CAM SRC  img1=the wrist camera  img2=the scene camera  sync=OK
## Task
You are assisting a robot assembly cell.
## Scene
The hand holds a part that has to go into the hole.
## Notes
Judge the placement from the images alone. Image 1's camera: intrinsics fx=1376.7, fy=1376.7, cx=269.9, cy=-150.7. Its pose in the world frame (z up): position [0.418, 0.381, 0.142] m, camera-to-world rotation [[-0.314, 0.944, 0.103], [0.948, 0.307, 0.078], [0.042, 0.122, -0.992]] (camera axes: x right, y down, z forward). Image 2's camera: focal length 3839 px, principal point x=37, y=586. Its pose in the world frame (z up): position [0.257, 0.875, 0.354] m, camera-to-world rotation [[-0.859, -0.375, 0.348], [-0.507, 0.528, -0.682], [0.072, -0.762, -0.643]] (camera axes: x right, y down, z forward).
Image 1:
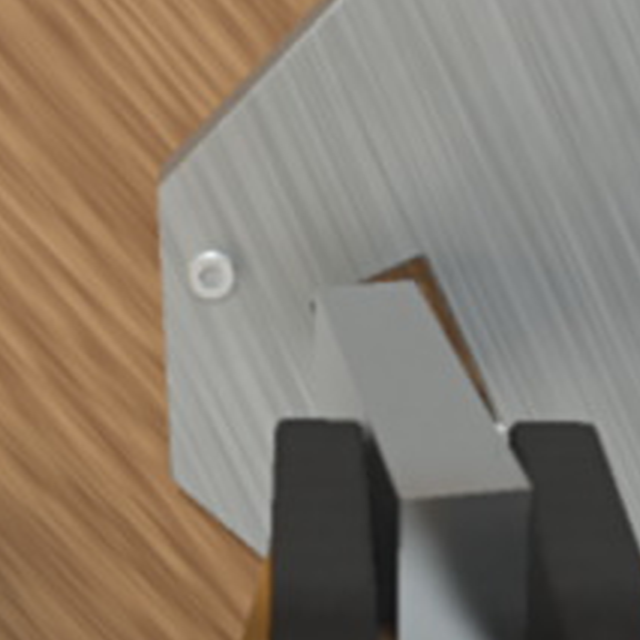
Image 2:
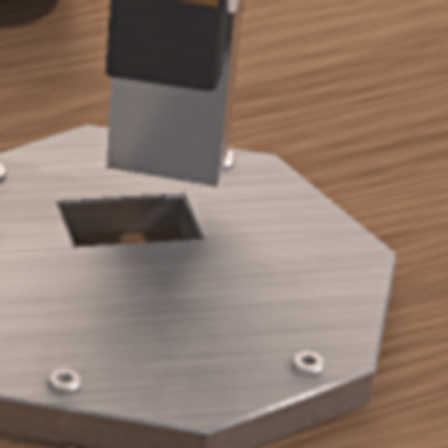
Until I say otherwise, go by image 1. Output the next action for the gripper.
Swing the part's tail end 5.7° left, pivoting on its leading end. Twist it 24.1° counterclockwise, as seen from its tail end. Shift the part 4.5 mm right and 5.4 mm to the far side. Then push it straight in.
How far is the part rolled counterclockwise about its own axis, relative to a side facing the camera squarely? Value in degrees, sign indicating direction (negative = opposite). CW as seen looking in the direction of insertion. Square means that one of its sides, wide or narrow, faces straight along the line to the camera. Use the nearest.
-21.9
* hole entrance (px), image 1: x=408, y=366
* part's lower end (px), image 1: x=363, y=372
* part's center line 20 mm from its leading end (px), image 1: x=415, y=493
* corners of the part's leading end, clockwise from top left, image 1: x=315, y=287, x=413, y=280, x=411, y=454, x=314, y=462
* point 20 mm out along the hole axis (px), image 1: x=440, y=477
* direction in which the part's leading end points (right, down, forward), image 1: [-0.15, -0.13, 0.98]
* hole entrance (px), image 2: x=129, y=219
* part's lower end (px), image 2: x=167, y=158
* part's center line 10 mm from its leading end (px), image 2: x=171, y=109
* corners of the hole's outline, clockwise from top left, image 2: x=58, y=202, x=183, y=194, x=201, y=238, x=75, y=246
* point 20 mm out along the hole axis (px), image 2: x=141, y=113
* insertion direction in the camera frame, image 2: [-0.07, 0.76, 0.64]
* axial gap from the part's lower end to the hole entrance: 8.9 mm
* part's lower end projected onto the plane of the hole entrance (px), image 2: x=162, y=205
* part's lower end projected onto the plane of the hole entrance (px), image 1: x=354, y=329
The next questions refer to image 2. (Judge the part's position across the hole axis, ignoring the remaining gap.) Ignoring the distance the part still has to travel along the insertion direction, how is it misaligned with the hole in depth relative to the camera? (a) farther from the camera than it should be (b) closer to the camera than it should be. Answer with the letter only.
a
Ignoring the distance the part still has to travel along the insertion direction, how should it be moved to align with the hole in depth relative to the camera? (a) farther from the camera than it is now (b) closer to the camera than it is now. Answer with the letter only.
b
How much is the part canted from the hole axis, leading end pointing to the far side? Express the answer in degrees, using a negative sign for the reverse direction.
5.9
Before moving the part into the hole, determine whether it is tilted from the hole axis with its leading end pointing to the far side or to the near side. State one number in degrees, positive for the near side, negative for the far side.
-5.9
